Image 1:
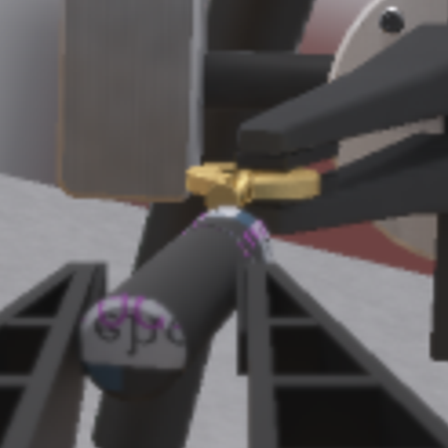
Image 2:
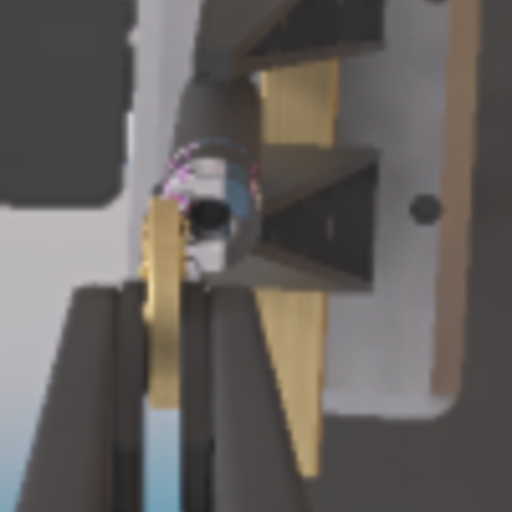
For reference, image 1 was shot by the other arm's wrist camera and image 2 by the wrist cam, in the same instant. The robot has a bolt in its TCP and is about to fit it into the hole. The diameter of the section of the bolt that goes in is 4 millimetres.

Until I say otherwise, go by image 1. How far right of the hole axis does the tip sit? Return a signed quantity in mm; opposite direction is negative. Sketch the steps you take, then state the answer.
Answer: Tip at (221, 199), hole at (229, 250)
Gap along the axis ≈ 10.0 mm
Pushed straight in, it lands at (202, 215)
Its miss has a component of 26.8 px left
Scale that way ≈ 9.05 px/mm
Offset = 26.8 / 9.05 = 3.0 mm
=> -3.0
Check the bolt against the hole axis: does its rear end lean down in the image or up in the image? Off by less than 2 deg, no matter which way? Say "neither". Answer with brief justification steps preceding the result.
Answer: Tip at (221, 199)
20 mm back along its center line: (255, 179)
If it were straight, that would be at (255, 171)
The difference has a component of 8.4 px down in the image
At about 7.85 px/mm, that's 8.4 / 7.85 = 1.1 mm
Its rear end leans asin(1.1 / 20) = 3° that way, so its tip points up in the image
=> Down
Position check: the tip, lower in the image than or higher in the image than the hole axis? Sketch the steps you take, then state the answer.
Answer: Tip at (221, 199), hole at (229, 250)
Gap along the axis ≈ 10.0 mm
Pushed straight in, it lands at (202, 215)
Its miss has a component of 34.0 px up in the image
Scale that way ≈ 9.0 px/mm
Offset = 34.0 / 9.0 = 3.8 mm
=> Higher
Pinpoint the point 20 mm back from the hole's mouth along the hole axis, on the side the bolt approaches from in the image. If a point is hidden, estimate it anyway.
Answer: (263, 216)
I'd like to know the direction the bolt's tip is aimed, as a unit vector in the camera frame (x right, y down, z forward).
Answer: [-0.20, 0.18, -0.96]
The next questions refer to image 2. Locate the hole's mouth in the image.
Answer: (209, 222)
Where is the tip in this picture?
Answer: (163, 225)
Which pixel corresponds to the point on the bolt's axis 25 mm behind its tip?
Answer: (163, 334)
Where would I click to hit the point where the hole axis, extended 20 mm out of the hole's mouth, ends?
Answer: (202, 301)
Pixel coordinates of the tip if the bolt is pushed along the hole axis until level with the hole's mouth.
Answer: (169, 190)
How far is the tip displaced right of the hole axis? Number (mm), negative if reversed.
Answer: -4.0
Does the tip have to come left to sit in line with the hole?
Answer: No
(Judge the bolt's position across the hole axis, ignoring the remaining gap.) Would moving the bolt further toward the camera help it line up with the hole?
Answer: No
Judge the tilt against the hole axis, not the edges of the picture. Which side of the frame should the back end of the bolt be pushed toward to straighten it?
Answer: Left
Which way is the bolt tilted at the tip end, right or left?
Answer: Left
